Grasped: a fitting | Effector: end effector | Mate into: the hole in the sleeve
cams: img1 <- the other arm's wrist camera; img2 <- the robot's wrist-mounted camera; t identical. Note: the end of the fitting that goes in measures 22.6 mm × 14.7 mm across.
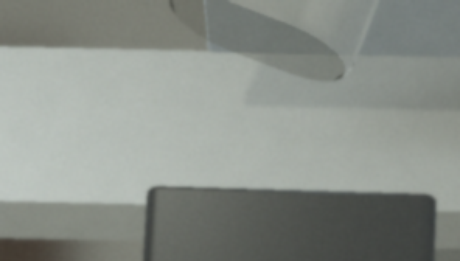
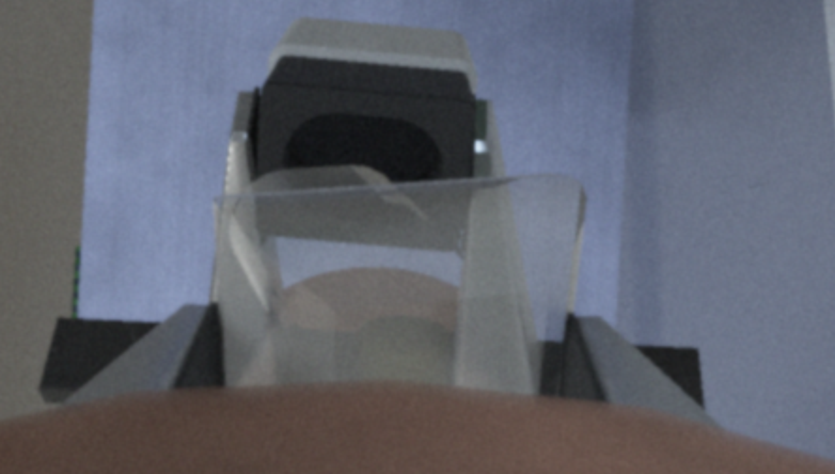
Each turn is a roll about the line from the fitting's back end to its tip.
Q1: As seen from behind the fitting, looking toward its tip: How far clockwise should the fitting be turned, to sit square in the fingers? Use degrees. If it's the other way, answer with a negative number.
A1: 0
